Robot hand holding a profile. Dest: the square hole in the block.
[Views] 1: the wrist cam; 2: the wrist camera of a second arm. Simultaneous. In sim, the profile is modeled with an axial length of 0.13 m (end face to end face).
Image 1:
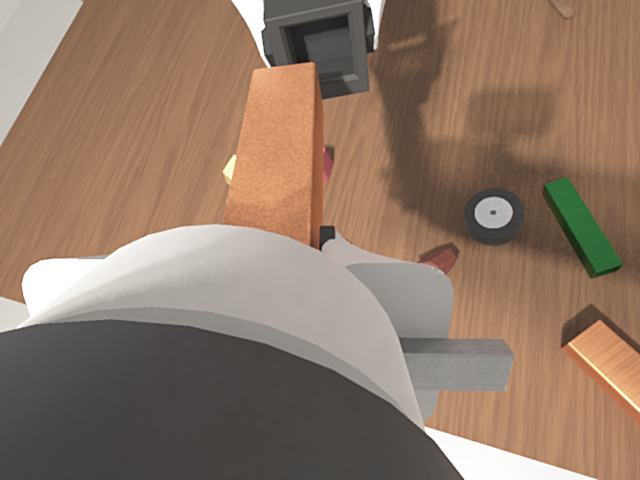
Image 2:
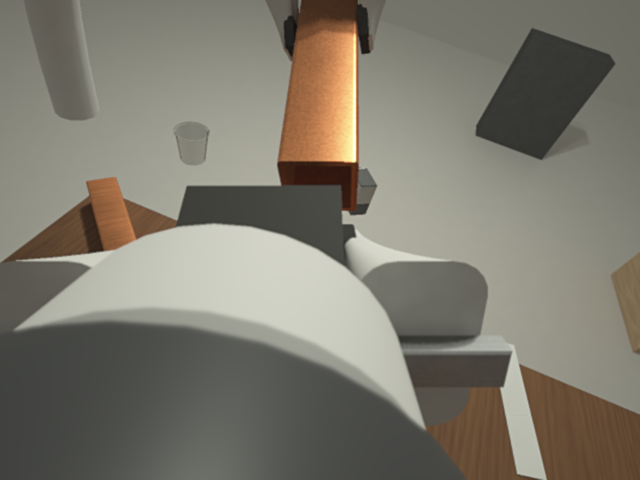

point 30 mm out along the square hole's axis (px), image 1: (324, 91)

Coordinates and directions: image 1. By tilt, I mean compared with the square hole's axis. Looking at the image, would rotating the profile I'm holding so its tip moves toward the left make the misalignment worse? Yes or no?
No

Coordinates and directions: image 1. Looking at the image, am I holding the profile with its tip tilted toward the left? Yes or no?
No
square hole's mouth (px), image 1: (321, 54)
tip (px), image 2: (319, 188)
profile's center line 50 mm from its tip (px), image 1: (283, 167)

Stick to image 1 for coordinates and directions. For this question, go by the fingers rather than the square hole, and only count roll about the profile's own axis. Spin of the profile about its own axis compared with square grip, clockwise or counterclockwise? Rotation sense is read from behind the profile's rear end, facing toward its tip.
counterclockwise
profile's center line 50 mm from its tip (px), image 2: (324, 104)
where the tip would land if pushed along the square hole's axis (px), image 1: (289, 68)
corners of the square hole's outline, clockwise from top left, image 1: (283, 30), (348, 16), (355, 76), (298, 86)

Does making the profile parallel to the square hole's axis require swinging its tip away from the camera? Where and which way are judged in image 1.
no

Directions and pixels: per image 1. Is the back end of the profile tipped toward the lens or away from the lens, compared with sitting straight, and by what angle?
Toward the lens, 2.1°

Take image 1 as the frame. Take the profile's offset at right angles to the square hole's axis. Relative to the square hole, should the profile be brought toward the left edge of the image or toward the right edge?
It should be brought toward the right edge.

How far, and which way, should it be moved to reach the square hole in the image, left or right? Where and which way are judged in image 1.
16.5 mm right
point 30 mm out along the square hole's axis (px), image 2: (275, 165)
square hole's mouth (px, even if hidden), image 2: (269, 226)
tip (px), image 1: (290, 94)

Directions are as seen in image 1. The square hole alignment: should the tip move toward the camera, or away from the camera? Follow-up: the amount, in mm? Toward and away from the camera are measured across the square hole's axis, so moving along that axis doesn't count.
toward, 7.1 mm

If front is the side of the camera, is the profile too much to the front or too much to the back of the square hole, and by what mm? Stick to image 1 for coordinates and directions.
Too much to the back, 7.1 mm.
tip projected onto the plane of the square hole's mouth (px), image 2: (319, 233)
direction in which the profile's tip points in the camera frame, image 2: [-0.05, 0.85, -0.53]
